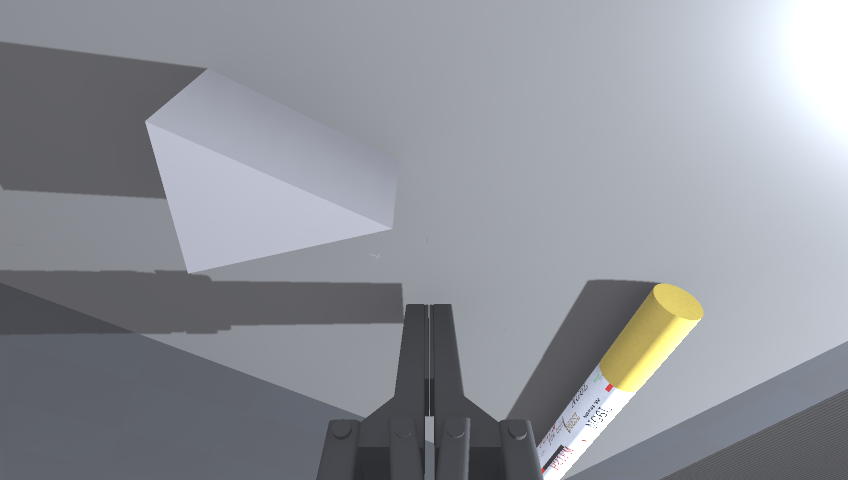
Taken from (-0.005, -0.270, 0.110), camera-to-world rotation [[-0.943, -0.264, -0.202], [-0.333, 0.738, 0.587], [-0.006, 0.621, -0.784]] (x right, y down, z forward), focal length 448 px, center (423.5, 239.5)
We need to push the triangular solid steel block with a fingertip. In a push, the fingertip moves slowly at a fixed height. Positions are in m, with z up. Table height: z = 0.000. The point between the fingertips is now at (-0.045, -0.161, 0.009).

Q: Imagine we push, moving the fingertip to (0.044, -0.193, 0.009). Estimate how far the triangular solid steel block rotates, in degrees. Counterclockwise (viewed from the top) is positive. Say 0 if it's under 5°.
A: -47

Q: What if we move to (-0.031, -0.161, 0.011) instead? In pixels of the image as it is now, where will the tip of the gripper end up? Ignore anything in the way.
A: (387, 318)

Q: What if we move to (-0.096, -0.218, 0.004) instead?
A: (657, 228)

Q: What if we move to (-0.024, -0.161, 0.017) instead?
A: (364, 328)
